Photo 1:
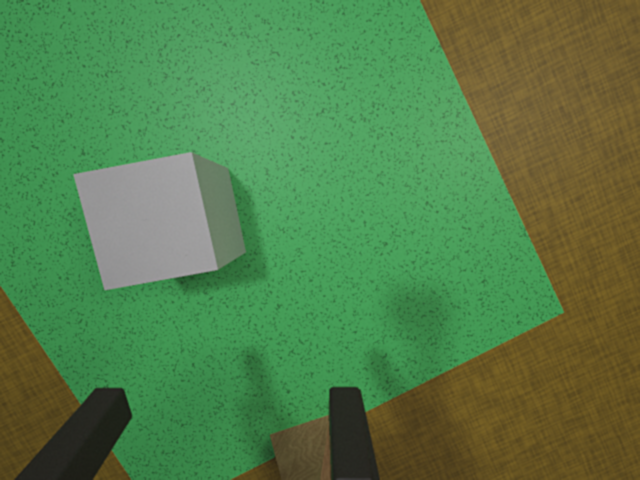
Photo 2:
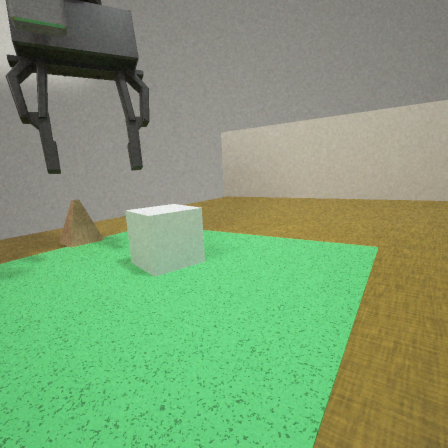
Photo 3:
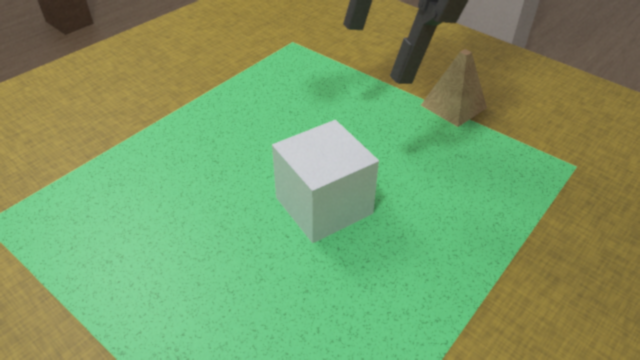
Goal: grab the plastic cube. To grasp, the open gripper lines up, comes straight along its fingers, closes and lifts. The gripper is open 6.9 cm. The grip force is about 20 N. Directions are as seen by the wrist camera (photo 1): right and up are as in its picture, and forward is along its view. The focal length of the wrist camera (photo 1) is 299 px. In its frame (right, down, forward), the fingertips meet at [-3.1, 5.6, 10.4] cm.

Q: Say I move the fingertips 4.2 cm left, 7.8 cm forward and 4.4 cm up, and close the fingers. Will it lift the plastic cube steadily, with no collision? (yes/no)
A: yes
